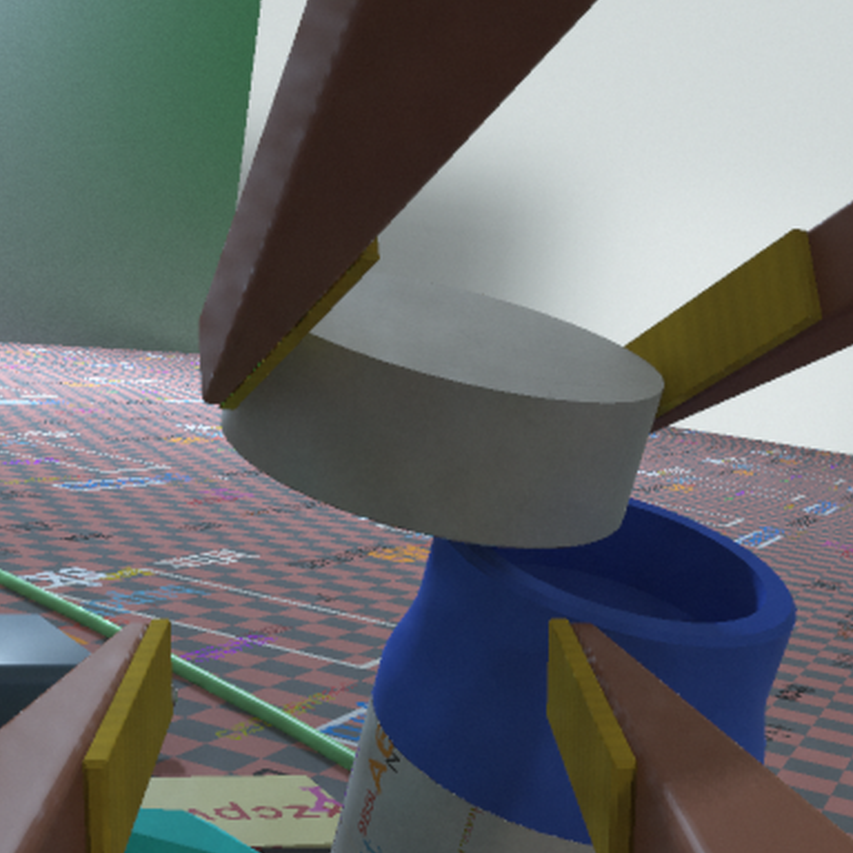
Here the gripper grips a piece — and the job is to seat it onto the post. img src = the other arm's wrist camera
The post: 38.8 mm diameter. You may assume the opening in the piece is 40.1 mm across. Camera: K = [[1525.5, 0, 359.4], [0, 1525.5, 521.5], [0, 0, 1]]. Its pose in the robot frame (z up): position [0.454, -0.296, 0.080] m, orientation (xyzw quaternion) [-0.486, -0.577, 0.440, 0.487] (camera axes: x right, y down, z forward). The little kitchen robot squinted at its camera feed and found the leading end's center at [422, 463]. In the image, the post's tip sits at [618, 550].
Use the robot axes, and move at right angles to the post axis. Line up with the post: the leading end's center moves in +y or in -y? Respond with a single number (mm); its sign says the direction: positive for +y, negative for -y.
22.1
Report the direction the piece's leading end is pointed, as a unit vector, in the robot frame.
[-0.20, -0.10, -0.97]
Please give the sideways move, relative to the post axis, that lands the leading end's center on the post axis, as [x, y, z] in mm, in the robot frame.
[5.3, 22.1, -3.6]
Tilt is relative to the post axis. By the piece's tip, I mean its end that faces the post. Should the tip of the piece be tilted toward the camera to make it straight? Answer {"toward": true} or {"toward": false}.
{"toward": false}
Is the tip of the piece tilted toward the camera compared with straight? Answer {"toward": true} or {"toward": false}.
{"toward": true}
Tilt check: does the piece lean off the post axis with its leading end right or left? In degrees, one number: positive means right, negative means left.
0
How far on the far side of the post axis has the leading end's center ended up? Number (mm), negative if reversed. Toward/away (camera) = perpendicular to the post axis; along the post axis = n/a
3.5
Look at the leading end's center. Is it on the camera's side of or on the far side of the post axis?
Far side
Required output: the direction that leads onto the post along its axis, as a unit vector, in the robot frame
[-0.23, -0.10, -0.97]
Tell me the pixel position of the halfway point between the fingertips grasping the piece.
[424, 387]
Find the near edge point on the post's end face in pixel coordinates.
[612, 619]
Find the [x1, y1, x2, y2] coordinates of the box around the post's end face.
[448, 479, 791, 636]
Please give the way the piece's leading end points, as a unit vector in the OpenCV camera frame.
[-0.22, 0.91, 0.34]
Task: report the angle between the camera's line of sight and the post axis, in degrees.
70°
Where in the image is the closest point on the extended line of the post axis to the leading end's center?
[624, 530]
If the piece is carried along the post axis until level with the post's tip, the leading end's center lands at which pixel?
[417, 483]
